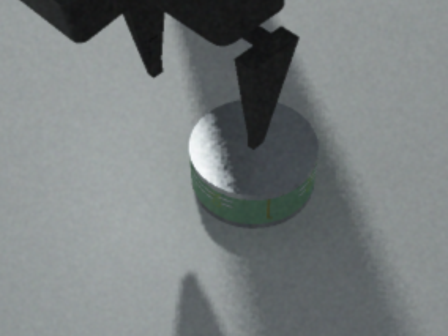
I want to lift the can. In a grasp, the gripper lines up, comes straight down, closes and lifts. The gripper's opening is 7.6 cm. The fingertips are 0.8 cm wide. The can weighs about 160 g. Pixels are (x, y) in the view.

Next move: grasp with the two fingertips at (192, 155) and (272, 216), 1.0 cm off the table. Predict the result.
A finger hits the can on the way in.
